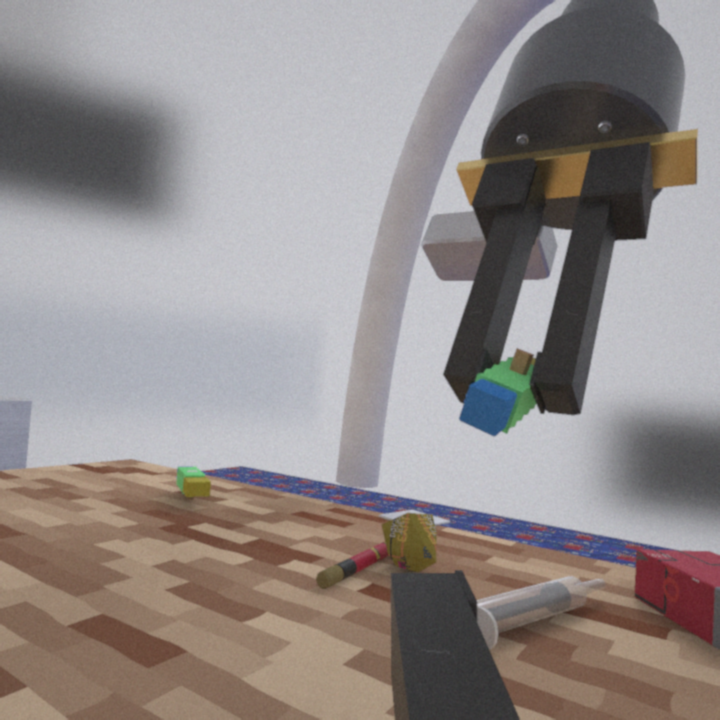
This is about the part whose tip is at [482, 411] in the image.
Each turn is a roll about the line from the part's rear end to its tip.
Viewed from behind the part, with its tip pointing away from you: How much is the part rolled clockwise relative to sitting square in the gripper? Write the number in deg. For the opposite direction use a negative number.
-19
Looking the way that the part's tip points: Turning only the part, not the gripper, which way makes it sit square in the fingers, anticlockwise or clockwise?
Clockwise
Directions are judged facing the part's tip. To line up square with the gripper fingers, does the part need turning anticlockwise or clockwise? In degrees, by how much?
19° anticlockwise
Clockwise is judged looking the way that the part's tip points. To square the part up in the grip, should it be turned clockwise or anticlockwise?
Clockwise
